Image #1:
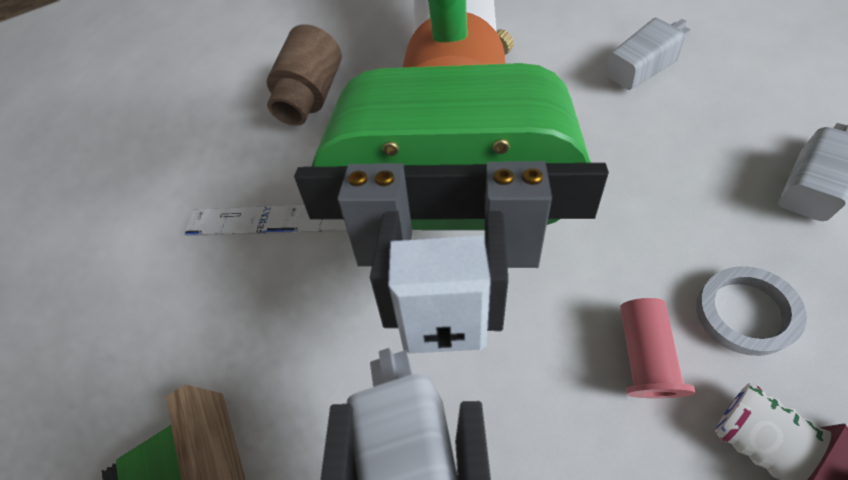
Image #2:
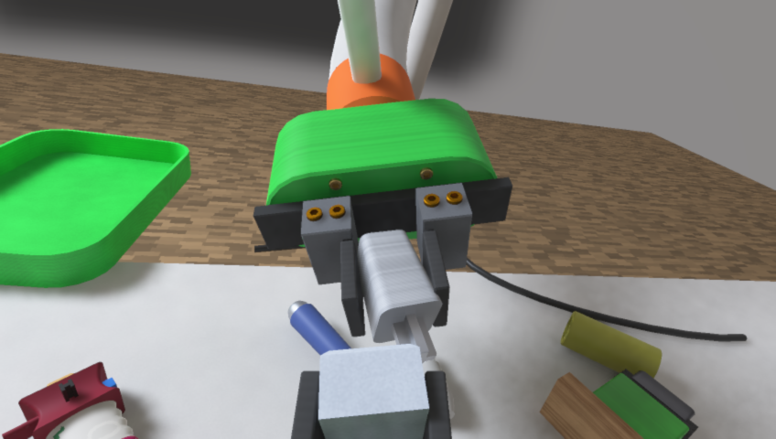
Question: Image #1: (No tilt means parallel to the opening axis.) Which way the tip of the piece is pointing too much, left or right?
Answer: It points too much to the left.
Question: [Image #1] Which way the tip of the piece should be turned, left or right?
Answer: It should be turned to the right.
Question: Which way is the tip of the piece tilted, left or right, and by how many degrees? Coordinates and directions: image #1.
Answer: Left, 11 degrees
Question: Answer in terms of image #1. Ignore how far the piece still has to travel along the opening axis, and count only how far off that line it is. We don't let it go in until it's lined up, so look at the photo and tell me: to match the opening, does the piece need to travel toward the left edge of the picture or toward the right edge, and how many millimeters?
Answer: Toward the right edge, 14.4 mm
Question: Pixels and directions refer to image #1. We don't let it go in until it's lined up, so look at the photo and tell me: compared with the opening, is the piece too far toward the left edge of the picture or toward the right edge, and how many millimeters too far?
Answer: Toward the left edge, 14.4 mm
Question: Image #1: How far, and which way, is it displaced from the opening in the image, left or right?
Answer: 14.4 mm left
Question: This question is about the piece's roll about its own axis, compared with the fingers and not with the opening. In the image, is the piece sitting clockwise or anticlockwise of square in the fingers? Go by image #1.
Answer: anticlockwise
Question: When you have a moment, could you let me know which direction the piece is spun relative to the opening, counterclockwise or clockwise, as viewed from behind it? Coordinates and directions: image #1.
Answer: Counterclockwise
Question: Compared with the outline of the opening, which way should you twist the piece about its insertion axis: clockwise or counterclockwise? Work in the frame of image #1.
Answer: Twist it clockwise.
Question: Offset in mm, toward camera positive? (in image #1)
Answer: -2.0 mm
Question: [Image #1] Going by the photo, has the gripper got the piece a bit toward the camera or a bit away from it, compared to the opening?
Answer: A bit away from the camera, 2.0 mm.
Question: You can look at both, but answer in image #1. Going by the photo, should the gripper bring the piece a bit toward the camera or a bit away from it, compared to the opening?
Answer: A bit toward the camera, 2.0 mm.
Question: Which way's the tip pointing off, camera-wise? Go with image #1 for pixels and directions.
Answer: Away from the camera.
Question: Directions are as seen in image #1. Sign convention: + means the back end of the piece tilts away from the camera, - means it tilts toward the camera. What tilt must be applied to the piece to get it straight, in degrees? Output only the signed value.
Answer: +4
